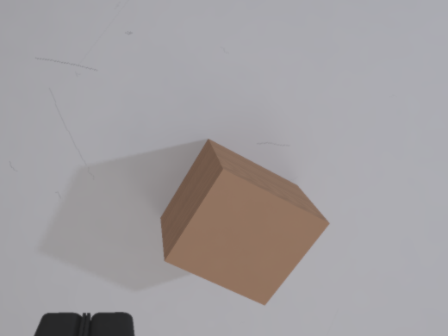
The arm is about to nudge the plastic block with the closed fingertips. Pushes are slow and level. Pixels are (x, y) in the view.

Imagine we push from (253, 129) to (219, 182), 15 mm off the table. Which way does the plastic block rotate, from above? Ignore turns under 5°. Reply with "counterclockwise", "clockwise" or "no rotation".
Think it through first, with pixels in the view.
In the view, it goes mostly down.
The center of mass is at (235, 220). Projected to the push's height, it's at (232, 212).
The push's line passes left of the center of mass.
Pushing down, left of the center of mass, turns it counterclockwise.
Answer: counterclockwise
